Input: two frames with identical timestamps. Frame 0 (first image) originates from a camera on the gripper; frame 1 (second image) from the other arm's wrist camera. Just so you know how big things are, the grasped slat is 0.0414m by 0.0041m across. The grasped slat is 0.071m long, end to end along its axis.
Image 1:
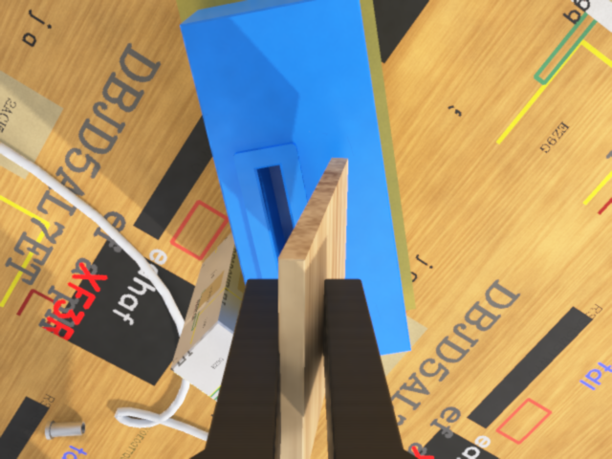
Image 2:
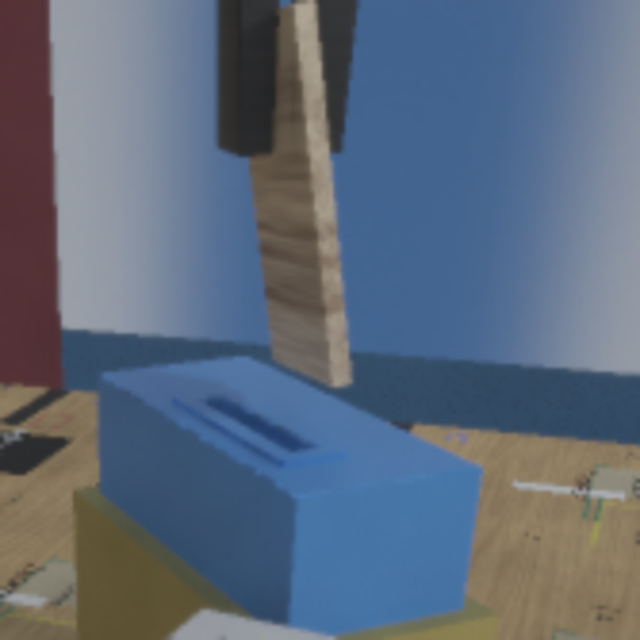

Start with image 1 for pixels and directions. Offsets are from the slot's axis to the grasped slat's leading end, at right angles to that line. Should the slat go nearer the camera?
No
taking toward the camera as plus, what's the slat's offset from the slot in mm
+5.4 mm
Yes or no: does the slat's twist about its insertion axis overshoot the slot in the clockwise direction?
Yes
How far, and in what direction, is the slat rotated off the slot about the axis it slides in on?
11 degrees clockwise
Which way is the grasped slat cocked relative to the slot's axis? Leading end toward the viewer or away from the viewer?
Away
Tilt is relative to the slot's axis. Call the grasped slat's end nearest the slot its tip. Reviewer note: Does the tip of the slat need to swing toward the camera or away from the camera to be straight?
The tip needs to swing 6° toward the camera.
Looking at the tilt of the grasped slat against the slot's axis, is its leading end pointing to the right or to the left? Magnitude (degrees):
9° right
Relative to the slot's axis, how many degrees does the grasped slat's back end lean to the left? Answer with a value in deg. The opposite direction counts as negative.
9
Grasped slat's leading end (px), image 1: (338, 236)
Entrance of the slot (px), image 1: (284, 241)
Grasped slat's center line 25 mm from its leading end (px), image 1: (326, 272)
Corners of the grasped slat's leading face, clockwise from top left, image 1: (331, 157), (348, 158), (344, 309), (328, 308)
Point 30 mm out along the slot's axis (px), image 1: (280, 296)
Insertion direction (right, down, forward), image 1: [0.00, -0.40, 0.92]
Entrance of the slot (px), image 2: (255, 422)
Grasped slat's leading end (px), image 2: (309, 371)
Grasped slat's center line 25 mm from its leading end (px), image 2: (297, 254)
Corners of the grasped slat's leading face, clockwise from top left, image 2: (272, 360), (289, 357), (351, 384), (333, 388)
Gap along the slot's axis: 8.8 mm
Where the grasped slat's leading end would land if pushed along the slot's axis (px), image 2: (307, 410)
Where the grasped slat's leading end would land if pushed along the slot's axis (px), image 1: (336, 222)
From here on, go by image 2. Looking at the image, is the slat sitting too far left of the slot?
No
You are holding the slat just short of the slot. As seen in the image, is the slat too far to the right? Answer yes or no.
Yes
